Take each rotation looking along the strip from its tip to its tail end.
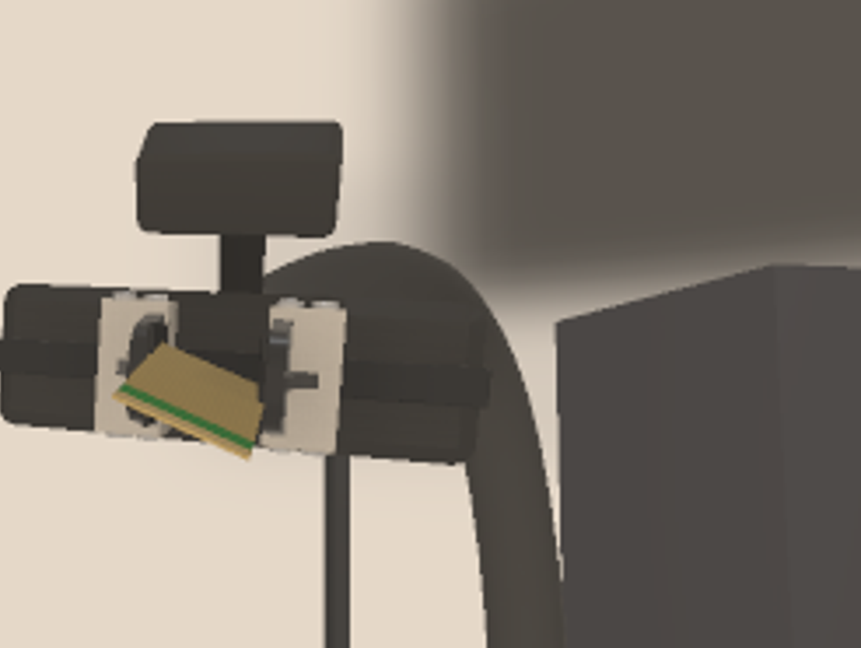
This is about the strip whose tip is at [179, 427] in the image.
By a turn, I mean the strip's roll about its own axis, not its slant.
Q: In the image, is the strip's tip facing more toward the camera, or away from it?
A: toward

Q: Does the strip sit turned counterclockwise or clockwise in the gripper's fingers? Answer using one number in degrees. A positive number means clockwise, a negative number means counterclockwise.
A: 21

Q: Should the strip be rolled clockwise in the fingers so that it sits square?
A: no
